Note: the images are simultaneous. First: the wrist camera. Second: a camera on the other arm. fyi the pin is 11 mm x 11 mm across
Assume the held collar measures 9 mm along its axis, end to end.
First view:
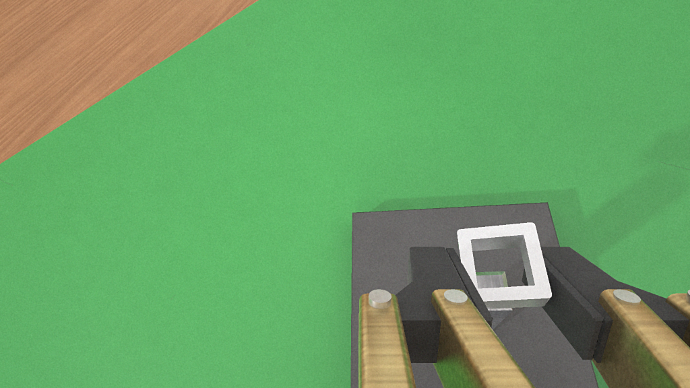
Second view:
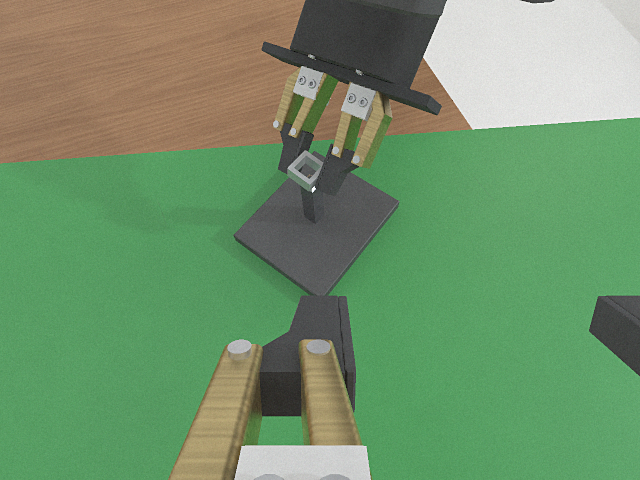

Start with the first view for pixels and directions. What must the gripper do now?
Swing the held collar's back end 8° right, pivoting on its lower end. Shift the held collar 1 mm left and 2 mm down in the image. Then guide it straight on.
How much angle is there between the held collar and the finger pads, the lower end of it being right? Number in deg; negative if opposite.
16
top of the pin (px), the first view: (489, 289)
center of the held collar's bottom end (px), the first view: (499, 272)
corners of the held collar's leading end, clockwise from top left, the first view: (457, 241), (529, 235), (546, 306), (467, 310)
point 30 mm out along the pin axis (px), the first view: (513, 250)
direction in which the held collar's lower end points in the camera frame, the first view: [0.28, 0.46, 0.84]
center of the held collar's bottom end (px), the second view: (306, 174)
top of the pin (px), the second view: (311, 181)
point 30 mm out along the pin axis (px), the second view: (308, 153)
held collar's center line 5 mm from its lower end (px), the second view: (307, 170)
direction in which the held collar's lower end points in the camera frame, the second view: [-0.08, 0.39, 0.92]
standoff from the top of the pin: 9 mm
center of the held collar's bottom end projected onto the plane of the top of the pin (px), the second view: (307, 182)
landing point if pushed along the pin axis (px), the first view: (492, 282)
